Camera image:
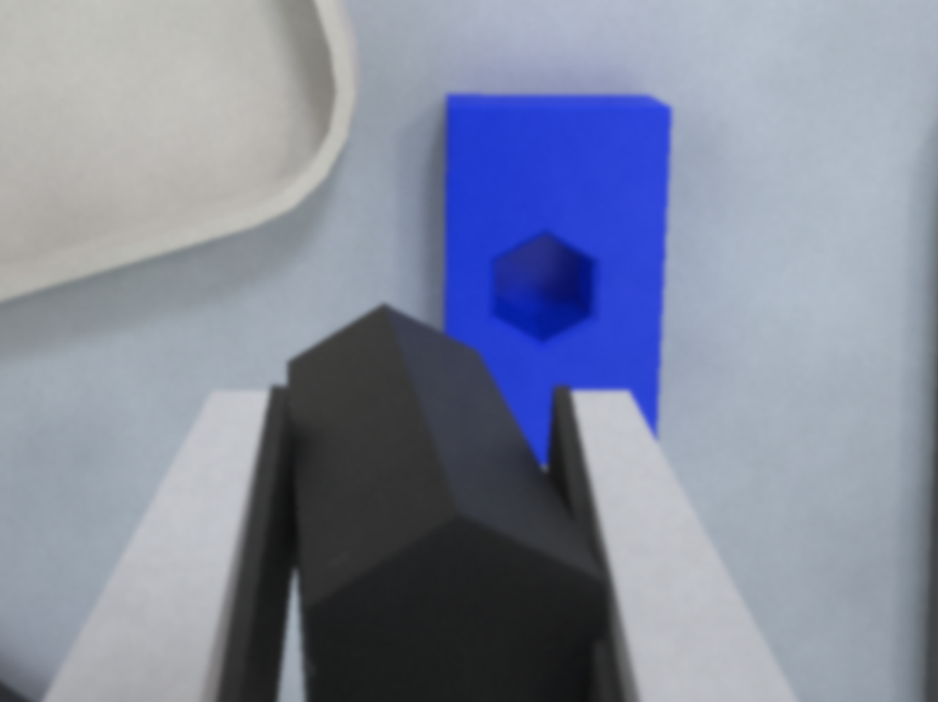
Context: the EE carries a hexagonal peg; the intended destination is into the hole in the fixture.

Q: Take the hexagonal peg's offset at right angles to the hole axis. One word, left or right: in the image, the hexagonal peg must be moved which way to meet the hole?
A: right
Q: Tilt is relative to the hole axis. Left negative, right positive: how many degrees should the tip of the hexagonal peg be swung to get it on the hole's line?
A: 8°
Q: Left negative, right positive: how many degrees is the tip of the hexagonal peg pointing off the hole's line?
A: -8°
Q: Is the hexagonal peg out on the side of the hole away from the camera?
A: No
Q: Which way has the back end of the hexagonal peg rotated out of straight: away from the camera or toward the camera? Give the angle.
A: Away from the camera, 3°
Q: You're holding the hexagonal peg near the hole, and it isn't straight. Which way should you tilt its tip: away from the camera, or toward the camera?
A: away
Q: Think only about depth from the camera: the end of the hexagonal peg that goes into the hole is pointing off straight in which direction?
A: Toward the camera
